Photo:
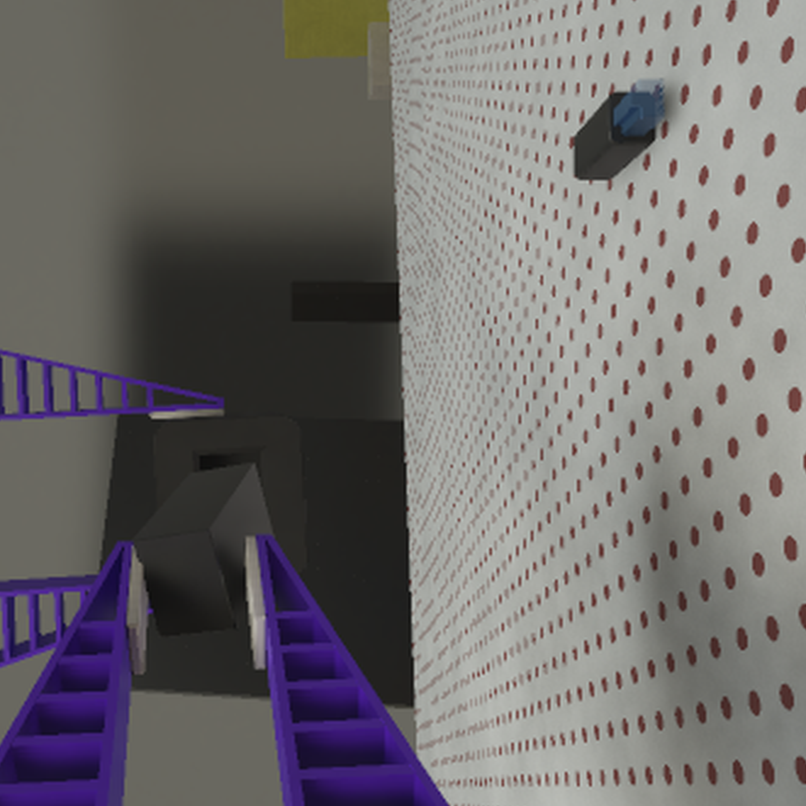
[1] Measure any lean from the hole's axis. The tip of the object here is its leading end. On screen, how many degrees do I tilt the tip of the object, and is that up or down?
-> 13°, down
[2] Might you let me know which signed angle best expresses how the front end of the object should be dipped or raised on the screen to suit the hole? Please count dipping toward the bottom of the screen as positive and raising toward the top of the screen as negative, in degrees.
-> +13°
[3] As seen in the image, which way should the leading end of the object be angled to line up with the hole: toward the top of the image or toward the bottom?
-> bottom
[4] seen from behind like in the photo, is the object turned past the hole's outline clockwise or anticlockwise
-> anticlockwise
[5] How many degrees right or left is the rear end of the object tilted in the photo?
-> 16° left.
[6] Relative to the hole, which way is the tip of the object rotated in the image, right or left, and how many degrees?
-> Right, 16 degrees
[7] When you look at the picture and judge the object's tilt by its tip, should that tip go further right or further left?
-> The tip should go further left.
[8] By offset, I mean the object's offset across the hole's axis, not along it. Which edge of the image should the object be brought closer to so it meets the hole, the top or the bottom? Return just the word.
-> bottom
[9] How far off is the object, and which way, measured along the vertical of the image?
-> 4 mm toward the top
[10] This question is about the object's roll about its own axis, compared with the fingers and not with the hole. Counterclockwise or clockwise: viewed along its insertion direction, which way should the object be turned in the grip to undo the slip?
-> It should be turned clockwise in the grip.
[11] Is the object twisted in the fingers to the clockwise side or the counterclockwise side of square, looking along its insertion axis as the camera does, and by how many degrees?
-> the counterclockwise side, 12 degrees
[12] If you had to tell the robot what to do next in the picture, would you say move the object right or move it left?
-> I'd say move it right.
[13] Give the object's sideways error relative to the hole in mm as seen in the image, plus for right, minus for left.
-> -1 mm
